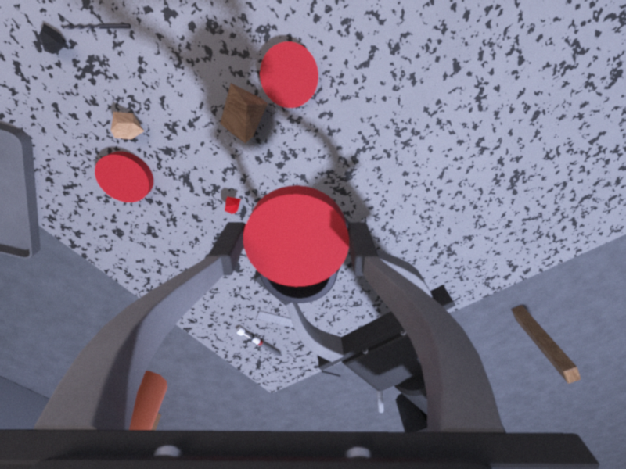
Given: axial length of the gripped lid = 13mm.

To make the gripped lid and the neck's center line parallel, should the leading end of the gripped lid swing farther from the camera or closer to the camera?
farther
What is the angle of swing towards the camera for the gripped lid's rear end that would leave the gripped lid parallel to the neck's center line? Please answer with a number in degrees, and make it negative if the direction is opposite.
4.1
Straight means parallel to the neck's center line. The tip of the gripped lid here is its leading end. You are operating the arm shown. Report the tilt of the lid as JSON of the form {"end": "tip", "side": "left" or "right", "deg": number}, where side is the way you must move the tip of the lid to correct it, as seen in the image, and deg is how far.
{"end": "tip", "side": "right", "deg": 2.8}
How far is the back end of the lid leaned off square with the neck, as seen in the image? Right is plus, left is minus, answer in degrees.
2.8°
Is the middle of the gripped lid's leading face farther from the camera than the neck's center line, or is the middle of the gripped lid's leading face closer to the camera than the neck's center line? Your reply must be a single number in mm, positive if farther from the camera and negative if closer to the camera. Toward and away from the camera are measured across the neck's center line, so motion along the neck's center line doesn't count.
-25
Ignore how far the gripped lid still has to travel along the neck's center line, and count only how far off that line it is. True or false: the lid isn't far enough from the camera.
True
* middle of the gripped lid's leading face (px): [297, 232]
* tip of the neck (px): [297, 271]
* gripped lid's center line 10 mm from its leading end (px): [296, 241]
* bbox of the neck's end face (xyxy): [260, 236, 336, 302]
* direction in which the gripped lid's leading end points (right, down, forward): [0.01, -0.47, 0.88]
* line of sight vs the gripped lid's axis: 27.7 degrees
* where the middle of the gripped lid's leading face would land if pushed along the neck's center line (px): [297, 230]
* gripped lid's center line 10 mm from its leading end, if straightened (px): [295, 239]
